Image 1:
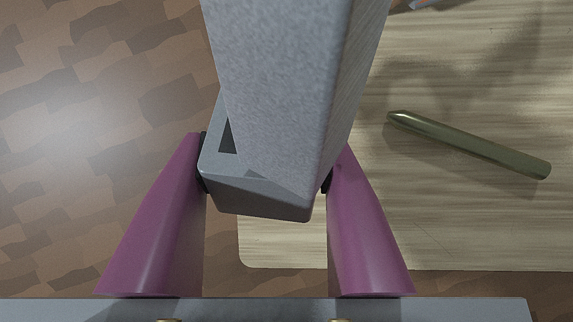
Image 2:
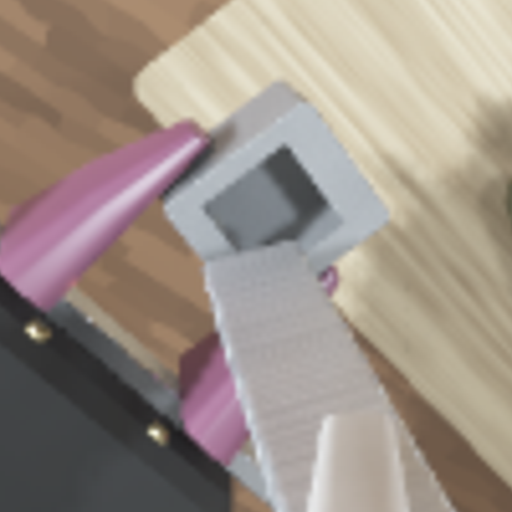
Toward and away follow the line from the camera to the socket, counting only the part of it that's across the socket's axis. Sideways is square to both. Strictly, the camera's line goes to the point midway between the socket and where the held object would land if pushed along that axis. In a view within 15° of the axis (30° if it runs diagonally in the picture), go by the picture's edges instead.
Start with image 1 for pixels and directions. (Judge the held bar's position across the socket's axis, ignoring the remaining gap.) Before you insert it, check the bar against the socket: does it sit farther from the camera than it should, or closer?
Closer

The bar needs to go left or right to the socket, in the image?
Left

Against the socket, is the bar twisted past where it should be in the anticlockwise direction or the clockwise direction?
clockwise

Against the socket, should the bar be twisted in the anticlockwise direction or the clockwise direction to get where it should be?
anticlockwise
